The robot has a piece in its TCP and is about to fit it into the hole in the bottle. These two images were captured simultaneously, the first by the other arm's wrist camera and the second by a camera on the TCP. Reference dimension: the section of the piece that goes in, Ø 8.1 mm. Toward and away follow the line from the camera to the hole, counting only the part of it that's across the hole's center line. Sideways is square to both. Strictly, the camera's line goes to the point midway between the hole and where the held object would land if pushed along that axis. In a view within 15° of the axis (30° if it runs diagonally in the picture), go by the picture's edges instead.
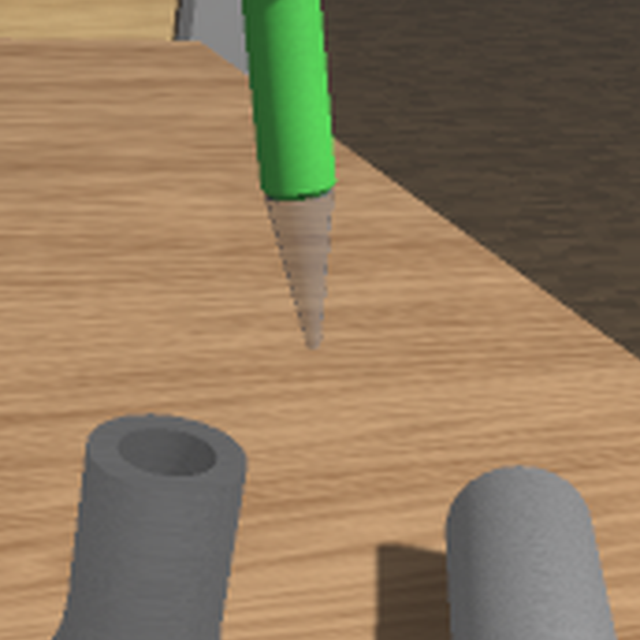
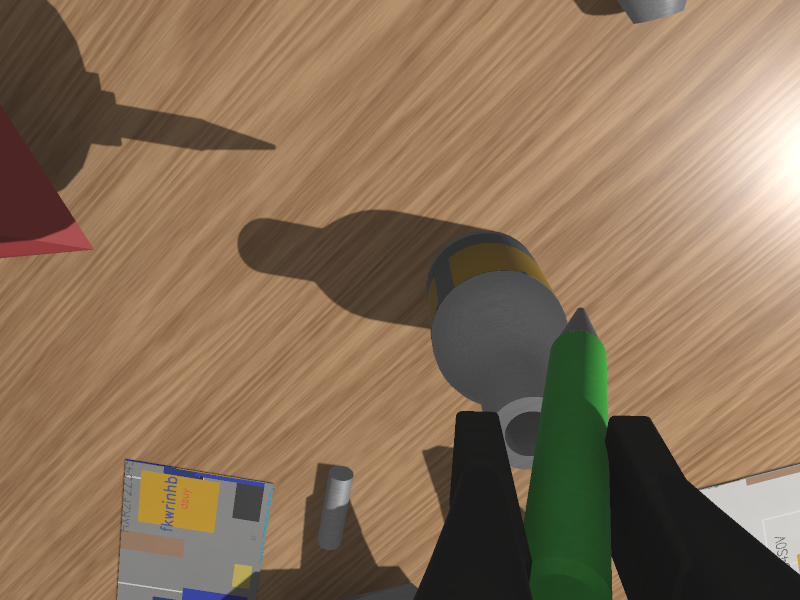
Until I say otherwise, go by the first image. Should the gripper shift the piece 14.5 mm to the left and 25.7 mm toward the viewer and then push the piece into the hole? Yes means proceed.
No. Tilt the piece's tail end 14° to the right and 5° toward the viewer, pivoting on its tip. Then make that move, and slide it straight in.
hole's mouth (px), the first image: (167, 451)
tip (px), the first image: (313, 347)
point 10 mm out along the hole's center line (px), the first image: (179, 368)
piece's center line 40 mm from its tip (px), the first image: (282, 14)
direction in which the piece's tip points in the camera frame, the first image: [0.11, 0.95, 0.29]
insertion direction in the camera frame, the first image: [-0.13, 0.91, 0.38]
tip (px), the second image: (580, 311)
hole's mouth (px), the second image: (530, 434)
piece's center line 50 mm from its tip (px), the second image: (571, 458)
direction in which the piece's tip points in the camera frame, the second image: [0.26, -0.34, 0.90]
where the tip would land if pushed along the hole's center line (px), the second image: (576, 304)
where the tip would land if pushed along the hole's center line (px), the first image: (309, 373)
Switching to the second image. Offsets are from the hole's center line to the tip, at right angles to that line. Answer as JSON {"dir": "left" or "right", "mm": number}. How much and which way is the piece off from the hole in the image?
{"dir": "right", "mm": 18.5}
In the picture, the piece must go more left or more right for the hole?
More left
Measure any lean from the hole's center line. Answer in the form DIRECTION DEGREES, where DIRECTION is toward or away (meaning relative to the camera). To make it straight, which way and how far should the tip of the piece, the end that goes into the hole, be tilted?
toward 7
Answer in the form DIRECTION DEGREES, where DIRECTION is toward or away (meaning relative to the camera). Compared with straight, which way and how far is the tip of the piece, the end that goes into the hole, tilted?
away 7
